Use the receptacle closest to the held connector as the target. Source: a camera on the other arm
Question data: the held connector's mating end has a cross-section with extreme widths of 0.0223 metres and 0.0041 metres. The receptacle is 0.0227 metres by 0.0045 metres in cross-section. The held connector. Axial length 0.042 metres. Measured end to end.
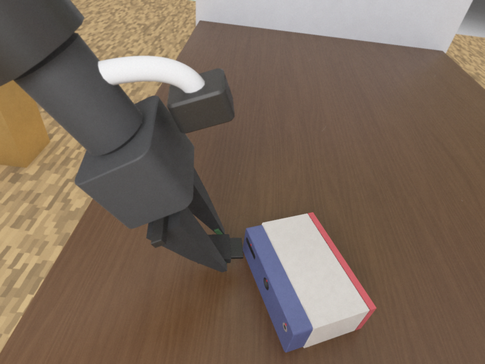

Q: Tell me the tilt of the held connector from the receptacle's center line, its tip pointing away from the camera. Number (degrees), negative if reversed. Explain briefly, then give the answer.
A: If it were straight, the held connector would be seen about 74° from end-on
It's seen about 83° from end-on
Its tail end leans 83 - 74 = 9° away from the camera, so its tip points towards the camera
So: -9

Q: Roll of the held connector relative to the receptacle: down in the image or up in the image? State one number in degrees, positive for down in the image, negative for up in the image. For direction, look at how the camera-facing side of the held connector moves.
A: 2

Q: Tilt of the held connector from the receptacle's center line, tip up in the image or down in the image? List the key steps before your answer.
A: Tip at (242, 247)
20 mm back along its center line: (221, 248)
If it were straight, that would be at (222, 252)
The difference has a component of 4.1 px up in the image
At about 1.08 px/mm, that's 4.1 / 1.08 = 3.8 mm
Its tail end leans asin(3.8 / 20) = 11° that way, so its tip points down in the image
So: Down

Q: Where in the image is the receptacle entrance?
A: (250, 248)

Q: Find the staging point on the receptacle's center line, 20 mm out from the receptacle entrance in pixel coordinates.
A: (230, 252)

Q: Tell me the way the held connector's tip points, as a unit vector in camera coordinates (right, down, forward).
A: [0.99, 0.00, 0.13]

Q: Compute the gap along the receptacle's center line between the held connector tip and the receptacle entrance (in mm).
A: 8.8

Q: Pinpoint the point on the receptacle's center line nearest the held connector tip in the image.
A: (242, 250)

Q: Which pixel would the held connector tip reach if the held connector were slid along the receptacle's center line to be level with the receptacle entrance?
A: (250, 245)
